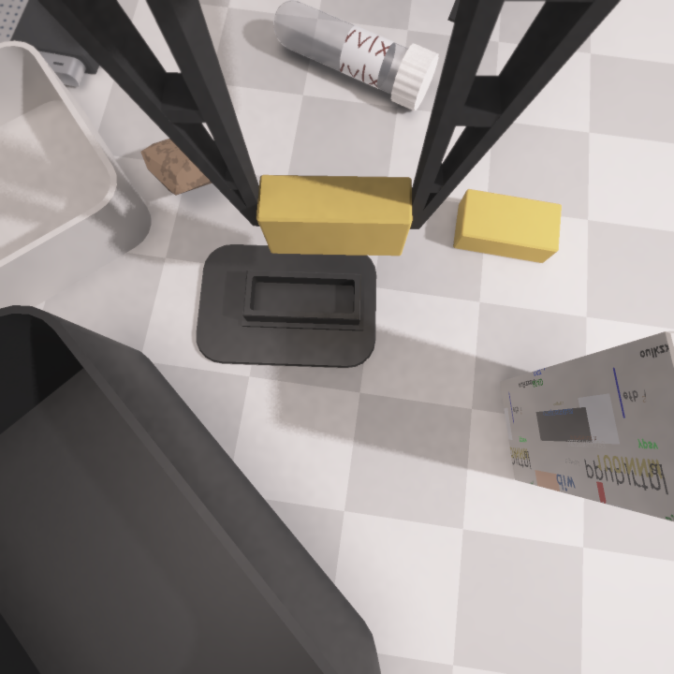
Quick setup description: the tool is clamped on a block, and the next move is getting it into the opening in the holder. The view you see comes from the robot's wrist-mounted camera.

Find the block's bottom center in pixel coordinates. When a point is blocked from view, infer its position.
(336,235)
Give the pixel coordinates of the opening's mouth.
(302,294)
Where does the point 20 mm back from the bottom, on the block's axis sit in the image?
(334,202)
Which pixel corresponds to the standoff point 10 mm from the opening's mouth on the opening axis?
(301,286)
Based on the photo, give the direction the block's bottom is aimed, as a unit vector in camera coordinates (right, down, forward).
[0.02, 0.21, 0.98]
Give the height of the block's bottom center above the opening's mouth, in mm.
40.2 mm
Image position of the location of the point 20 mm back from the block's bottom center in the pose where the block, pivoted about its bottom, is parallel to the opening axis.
(337,202)
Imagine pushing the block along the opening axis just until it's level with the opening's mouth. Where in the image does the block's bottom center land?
(335,279)
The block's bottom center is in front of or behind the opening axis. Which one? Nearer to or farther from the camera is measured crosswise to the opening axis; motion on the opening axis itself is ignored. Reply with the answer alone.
behind
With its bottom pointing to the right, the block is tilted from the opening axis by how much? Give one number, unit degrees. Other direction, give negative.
+1.7
